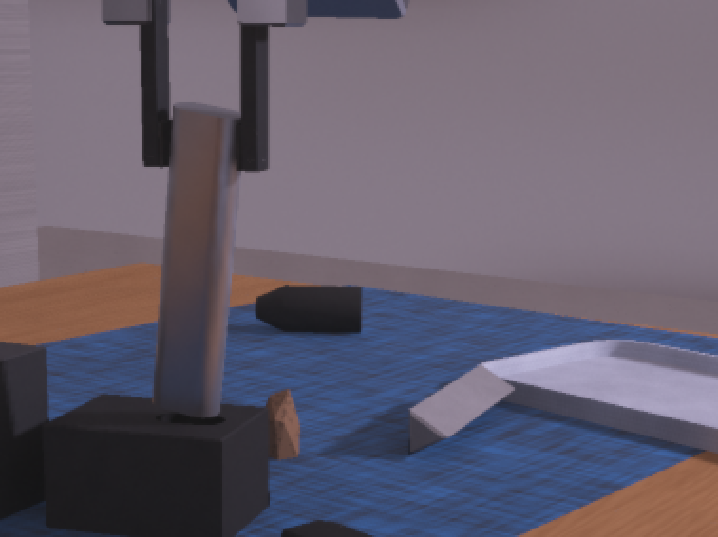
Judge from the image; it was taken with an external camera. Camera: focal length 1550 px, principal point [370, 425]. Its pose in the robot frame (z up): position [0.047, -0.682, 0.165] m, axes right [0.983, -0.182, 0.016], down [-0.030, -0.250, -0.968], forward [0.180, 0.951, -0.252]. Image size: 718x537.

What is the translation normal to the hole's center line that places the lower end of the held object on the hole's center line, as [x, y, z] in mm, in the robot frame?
[1.4, -0.7, 0.0]

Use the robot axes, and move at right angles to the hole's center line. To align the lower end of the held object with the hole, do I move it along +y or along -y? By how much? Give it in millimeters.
Hard to tell from this view: probably between 9.0 mm -y and 1.0 mm +y. I'd look again from closer, or from another side.

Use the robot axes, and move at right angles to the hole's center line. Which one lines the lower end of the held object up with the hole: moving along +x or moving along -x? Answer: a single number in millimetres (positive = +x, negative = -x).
+1.4

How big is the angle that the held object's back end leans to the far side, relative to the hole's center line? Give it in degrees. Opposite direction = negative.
-8.7

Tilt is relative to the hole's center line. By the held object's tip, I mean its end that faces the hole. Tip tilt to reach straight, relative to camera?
8.7° toward the camera.

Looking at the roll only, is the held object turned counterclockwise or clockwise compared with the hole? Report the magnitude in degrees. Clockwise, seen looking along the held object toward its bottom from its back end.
5.5° clockwise

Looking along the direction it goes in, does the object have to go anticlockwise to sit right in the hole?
Yes

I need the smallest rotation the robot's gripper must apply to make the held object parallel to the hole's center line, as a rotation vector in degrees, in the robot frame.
[-9, -4, 0]

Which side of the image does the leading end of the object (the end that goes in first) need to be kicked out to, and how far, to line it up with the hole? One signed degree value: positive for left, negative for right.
-4.9°

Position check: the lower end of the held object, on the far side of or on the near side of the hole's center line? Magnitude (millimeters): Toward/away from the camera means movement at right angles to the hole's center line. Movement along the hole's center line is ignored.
Hard to tell from this view: probably between 8.0 mm to the near side and 3.0 mm to the far side. I'd look again from closer, or from another side.

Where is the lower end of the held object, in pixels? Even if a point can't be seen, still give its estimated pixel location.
[185, 406]

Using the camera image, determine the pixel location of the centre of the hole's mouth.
[190, 418]

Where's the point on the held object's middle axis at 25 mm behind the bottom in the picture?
[191, 336]

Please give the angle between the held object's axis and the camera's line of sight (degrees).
67.5

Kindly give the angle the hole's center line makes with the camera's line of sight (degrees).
75.6

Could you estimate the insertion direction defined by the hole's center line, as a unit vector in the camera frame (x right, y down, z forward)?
[-0.02, 0.97, 0.25]

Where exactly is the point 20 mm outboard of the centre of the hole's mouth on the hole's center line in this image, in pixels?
[189, 360]

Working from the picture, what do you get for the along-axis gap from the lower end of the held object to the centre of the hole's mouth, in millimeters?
4.2

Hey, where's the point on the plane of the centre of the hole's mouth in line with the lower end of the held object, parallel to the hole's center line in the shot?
[186, 418]

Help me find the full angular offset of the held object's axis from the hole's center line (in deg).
10.0
